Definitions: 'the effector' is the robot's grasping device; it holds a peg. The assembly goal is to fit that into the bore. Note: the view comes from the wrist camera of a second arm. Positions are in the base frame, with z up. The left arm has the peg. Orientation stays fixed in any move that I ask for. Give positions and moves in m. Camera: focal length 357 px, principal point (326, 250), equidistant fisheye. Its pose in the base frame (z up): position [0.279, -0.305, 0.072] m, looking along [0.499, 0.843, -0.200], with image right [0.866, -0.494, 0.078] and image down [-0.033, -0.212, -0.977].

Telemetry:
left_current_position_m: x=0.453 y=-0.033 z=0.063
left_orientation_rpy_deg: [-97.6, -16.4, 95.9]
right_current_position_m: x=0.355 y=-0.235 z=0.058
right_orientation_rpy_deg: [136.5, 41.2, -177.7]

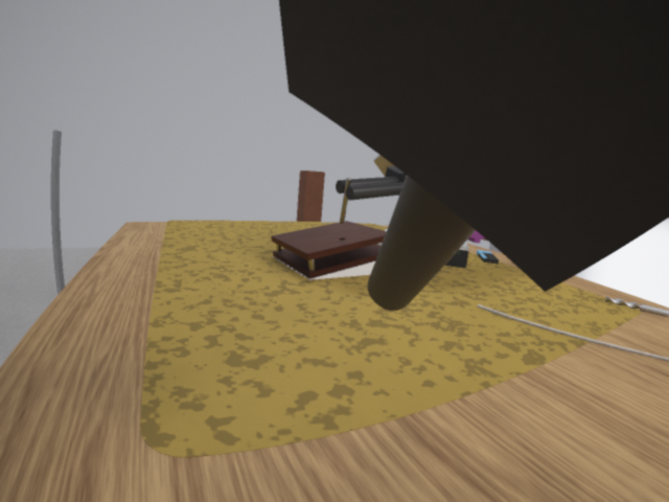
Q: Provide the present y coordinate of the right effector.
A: -0.235

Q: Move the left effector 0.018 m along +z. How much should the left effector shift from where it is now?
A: x=0.000 y=0.000 z=0.018
